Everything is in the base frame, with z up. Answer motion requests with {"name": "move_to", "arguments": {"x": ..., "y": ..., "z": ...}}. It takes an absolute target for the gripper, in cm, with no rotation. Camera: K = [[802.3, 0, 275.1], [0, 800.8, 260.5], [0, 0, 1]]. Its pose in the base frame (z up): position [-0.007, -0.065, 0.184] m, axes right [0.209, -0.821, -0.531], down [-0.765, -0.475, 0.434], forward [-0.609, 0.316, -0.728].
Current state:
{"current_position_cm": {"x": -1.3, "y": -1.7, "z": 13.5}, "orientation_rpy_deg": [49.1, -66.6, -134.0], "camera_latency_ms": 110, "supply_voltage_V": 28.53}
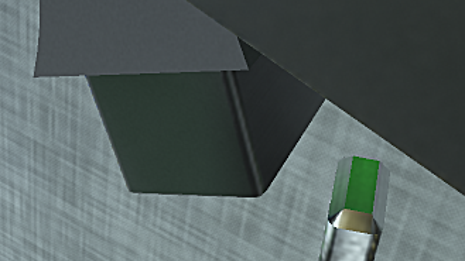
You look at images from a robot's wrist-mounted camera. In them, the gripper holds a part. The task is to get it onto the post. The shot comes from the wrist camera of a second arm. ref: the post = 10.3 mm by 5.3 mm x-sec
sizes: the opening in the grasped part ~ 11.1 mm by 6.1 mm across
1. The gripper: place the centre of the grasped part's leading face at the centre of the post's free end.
{"name": "move_to", "arguments": {"x": -1.5, "y": -2.8, "z": 12.9}}
